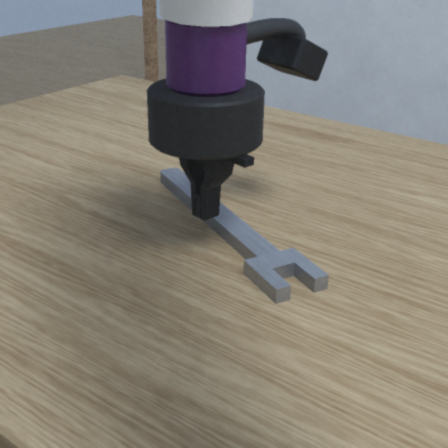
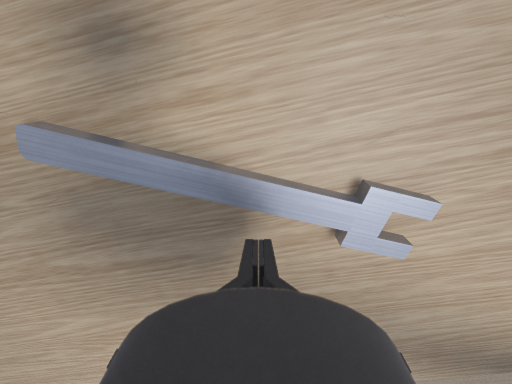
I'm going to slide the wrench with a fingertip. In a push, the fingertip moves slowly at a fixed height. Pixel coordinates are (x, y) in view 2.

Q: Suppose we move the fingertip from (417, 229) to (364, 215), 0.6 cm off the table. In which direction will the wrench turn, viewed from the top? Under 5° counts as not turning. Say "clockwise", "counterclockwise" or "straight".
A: straight
